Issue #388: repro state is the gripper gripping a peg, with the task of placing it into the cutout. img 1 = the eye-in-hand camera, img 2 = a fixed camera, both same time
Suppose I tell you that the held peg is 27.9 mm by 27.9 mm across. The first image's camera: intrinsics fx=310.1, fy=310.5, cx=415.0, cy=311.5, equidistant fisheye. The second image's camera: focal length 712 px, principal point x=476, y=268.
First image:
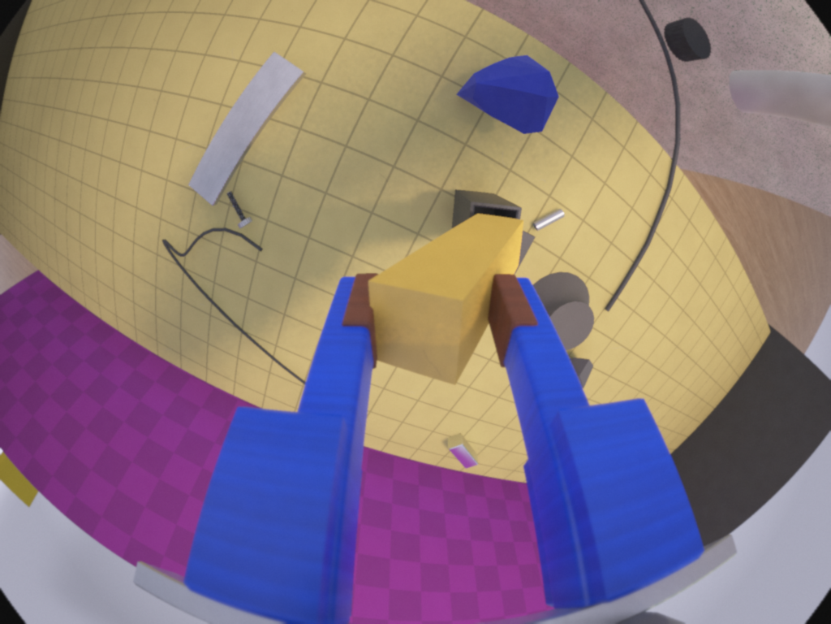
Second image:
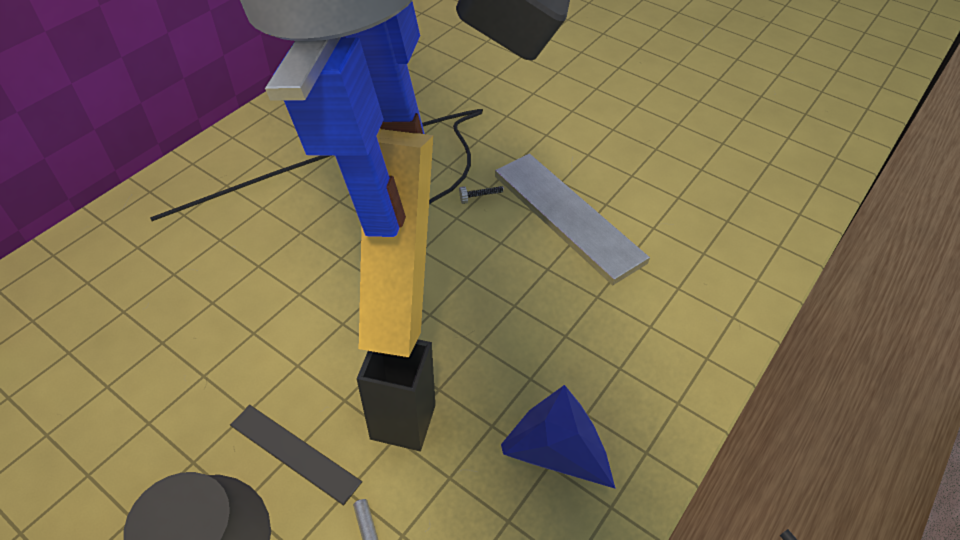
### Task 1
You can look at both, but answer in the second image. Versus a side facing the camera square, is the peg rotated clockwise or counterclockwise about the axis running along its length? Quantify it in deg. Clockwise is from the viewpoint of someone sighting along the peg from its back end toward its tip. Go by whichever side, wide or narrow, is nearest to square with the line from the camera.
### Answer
14.3° clockwise

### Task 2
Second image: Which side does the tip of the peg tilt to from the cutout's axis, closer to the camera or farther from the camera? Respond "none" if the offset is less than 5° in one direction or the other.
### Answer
closer

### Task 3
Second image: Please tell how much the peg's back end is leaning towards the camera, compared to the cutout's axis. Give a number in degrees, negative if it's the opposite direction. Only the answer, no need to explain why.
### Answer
-25.4

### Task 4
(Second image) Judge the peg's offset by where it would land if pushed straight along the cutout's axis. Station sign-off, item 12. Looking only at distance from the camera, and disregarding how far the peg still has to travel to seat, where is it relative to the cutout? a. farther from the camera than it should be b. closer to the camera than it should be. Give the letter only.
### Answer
a

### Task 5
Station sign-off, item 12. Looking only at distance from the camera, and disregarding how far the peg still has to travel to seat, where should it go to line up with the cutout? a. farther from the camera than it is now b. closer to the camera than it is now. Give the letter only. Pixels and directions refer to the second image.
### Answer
b

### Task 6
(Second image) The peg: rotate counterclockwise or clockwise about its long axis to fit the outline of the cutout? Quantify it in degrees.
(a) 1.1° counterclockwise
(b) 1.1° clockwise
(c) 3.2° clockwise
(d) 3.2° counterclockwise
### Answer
c

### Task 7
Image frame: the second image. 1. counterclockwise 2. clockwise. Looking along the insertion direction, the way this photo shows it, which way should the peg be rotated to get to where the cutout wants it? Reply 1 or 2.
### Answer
2
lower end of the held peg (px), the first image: x=498, y=239
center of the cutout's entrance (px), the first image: x=493, y=230
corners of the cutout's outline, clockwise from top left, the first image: x=474, y=206, x=517, y=211, x=510, y=252, x=470, y=249
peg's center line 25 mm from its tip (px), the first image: x=488, y=250
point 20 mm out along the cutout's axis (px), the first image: x=502, y=238
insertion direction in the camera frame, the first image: [-0.01, -0.48, 0.88]
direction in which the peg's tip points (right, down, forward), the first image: [0.44, -0.44, 0.78]
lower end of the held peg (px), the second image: x=390, y=340
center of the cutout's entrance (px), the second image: x=394, y=360
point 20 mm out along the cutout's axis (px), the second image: x=392, y=340
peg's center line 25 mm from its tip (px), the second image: x=392, y=300
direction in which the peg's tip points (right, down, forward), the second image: [-0.09, 0.91, 0.40]
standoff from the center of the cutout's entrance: 17 mm
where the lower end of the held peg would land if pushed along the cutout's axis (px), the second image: x=392, y=357
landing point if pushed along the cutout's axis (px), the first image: x=491, y=232

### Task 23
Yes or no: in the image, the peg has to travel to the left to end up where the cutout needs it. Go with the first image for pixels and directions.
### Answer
No

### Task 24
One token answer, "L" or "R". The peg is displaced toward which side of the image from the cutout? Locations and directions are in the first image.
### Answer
L
